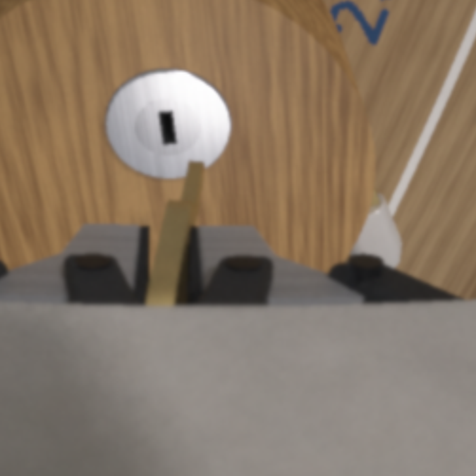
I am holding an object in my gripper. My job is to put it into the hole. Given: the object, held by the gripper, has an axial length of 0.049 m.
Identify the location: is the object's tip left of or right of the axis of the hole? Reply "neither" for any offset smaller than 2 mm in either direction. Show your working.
Tip at [197, 168], hole at [167, 127]
Gap along the axis ≈ 20.0 mm
Pushed straight in, it lands at [198, 111]
Its miss has a component of 29.7 px right
Scale that way ≈ 4.96 px/mm
Offset = 29.7 / 4.96 = 6.0 mm
Answer: Right

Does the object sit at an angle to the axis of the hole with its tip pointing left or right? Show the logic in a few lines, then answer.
Tip at [197, 168]
30 mm back along its center line: [175, 285]
If it were straight, that would be at [195, 280]
The difference has a component of 20.0 px left
At about 6.64 px/mm, that's 20.0 / 6.64 = 3.0 mm
Its rear end leans asin(3.0 / 30) = 6° that way, so its tip points right
Answer: Right

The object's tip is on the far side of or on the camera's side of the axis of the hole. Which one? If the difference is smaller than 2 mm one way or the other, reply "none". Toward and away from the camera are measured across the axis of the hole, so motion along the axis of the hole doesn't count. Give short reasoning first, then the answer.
Tip at [197, 168], hole at [167, 127]
Gap along the axis ≈ 20.0 mm
Pushed straight in, it lands at [198, 111]
Its miss has a component of 17.2 px towards the camera
Scale that way ≈ 4.25 px/mm
Offset = 17.2 / 4.25 = 4.0 mm
Answer: Camera's side

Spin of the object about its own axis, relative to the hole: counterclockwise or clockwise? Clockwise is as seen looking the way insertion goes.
Clockwise
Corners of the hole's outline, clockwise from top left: [157, 111], [172, 110], [177, 143], [162, 144]
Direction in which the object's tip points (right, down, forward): [0.10, -0.53, 0.85]
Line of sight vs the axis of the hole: 32 degrees
